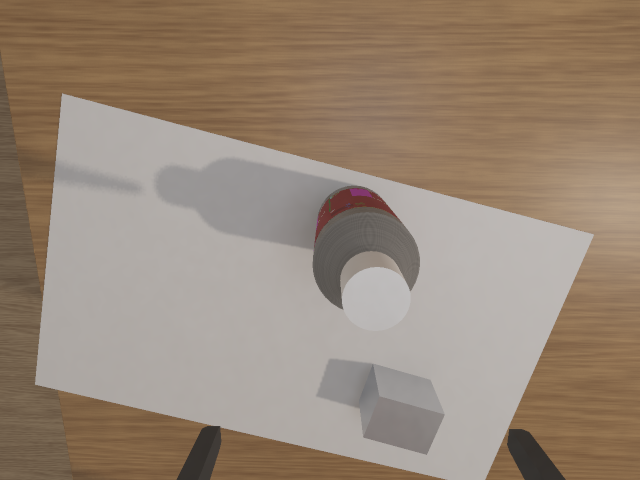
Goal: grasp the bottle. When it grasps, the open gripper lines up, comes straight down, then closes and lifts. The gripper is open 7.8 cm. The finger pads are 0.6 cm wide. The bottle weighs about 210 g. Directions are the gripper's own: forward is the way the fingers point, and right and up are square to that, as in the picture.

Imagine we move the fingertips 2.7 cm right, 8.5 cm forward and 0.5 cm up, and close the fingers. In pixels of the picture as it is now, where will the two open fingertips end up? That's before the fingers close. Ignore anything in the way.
[322, 297] and [489, 298]

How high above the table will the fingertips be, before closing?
12.8 cm

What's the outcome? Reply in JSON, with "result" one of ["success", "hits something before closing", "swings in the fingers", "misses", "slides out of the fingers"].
{"result": "slides out of the fingers"}

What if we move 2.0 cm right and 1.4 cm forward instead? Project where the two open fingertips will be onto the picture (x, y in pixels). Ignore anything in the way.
[296, 401] and [552, 403]

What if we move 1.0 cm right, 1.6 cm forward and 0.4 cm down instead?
[267, 408] and [517, 411]

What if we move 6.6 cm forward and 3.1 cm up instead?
[256, 254] and [447, 255]

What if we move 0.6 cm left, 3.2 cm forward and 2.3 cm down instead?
[230, 425] and [446, 427]

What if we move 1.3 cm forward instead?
[232, 403] and [491, 406]
